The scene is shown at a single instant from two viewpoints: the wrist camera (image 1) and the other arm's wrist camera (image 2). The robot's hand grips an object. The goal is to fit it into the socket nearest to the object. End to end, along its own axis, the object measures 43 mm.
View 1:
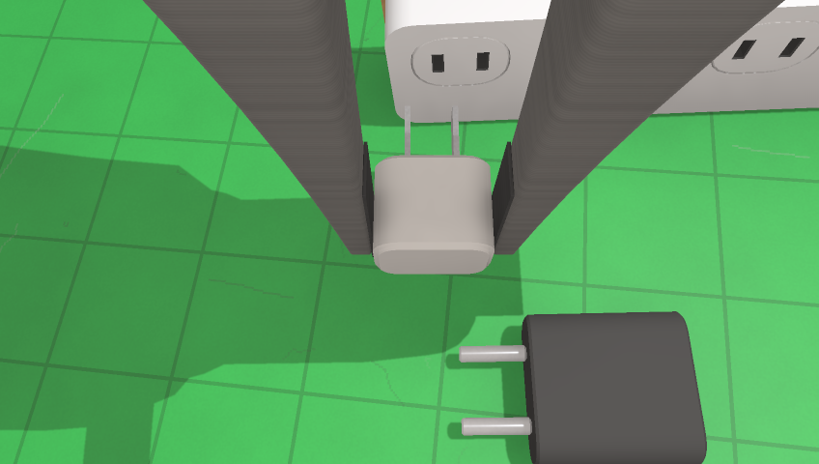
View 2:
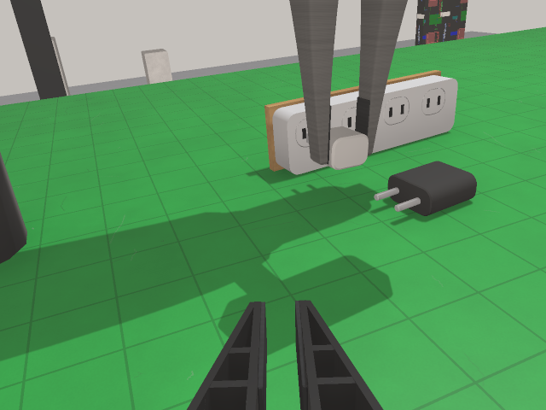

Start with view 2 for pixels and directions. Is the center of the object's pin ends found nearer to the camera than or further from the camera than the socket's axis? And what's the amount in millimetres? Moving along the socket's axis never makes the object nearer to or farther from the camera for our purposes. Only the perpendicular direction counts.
8.6 mm nearer

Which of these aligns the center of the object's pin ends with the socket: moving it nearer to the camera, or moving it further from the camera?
Further

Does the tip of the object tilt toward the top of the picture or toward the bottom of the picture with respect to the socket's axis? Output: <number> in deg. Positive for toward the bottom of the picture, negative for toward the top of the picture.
0
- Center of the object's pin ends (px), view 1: [430, 111]
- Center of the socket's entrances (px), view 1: [460, 62]
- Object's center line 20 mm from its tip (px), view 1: [431, 177]
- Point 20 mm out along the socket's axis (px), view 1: [462, 123]
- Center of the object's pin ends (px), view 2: [314, 136]
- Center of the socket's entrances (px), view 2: [311, 131]
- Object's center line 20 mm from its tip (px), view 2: [330, 143]
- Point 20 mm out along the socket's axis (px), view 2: [326, 138]
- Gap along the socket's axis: 17.4 mm
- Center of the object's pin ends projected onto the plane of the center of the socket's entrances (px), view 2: [301, 130]
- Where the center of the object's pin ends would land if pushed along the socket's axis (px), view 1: [430, 58]
